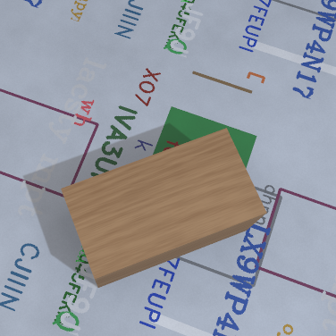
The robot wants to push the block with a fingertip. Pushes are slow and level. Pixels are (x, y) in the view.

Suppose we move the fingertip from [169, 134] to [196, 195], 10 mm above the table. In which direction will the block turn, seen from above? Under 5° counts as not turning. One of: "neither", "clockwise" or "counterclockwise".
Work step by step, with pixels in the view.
In the view, it goes mostly down.
The center of mass is at [159, 211]. Projected to the push's height, it's at [158, 216].
The push's line passes right of the center of mass.
Pushing down, right of the center of mass, turns it clockwise.
Answer: clockwise
